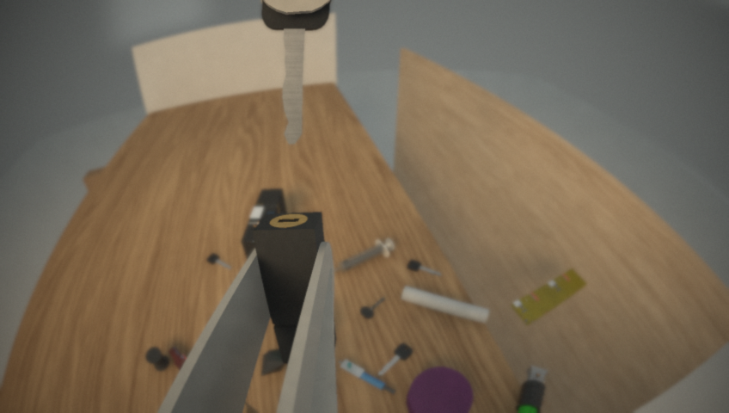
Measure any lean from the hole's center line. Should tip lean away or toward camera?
toward

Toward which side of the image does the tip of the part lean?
Left

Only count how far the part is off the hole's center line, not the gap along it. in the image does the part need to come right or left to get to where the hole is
left
